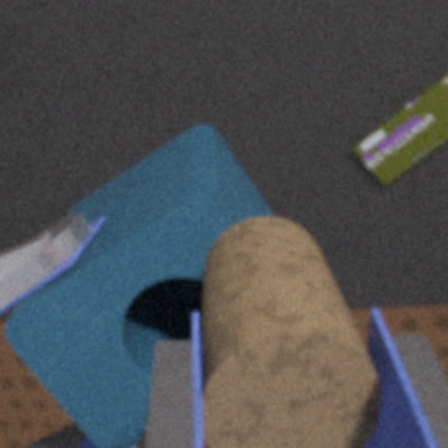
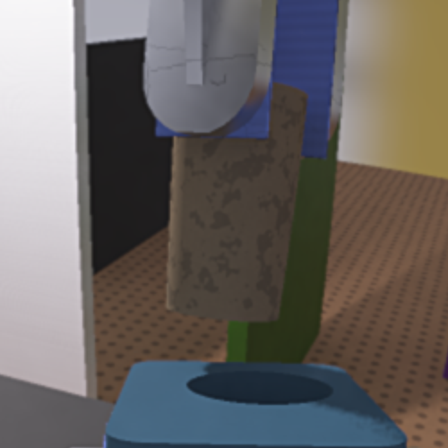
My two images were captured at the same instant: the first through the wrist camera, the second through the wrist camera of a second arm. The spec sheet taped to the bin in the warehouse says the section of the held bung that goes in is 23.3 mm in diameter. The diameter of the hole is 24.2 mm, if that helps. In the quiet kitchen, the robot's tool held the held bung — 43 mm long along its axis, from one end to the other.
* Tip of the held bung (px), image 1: [263, 271]
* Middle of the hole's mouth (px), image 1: [182, 332]
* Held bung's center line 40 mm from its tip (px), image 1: [289, 400]
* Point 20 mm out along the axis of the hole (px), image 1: [177, 383]
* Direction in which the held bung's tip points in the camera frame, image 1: [-0.01, -0.44, 0.90]
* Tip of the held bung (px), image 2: [222, 312]
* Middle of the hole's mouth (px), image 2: [260, 386]
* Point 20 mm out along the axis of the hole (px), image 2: [264, 263]
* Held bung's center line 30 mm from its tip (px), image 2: [236, 155]
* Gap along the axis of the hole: 9.3 mm
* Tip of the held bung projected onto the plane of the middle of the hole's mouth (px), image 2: [220, 359]
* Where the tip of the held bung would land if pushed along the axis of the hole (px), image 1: [260, 253]
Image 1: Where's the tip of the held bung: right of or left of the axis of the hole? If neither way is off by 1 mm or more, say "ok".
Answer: Right
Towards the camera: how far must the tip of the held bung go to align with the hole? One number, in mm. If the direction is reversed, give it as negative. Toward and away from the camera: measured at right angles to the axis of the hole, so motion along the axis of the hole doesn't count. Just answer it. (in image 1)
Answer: -16.7
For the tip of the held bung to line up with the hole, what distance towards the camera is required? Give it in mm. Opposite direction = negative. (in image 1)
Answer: -16.7
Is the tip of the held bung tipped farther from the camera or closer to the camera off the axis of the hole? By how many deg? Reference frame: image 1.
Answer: Closer, 4 deg
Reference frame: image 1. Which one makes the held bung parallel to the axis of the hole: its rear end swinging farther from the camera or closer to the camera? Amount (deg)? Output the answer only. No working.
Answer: Closer, 4 deg
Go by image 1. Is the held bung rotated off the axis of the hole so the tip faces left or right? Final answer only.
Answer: Left
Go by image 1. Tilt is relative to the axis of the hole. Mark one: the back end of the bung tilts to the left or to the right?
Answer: right
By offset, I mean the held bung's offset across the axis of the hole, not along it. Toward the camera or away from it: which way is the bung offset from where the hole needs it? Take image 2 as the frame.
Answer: Away
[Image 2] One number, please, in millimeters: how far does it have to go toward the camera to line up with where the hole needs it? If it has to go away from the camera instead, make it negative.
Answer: +21.7 mm
